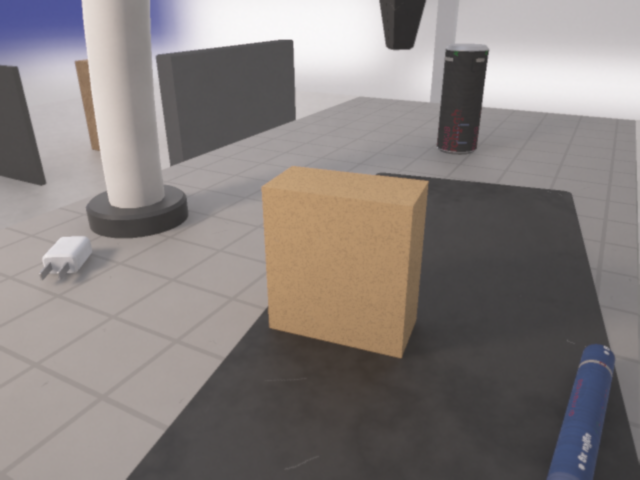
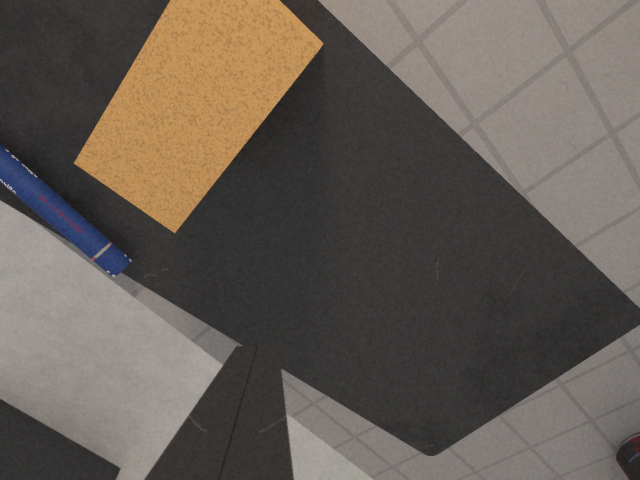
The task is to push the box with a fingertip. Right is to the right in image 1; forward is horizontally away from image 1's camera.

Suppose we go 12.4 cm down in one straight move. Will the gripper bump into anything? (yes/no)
no
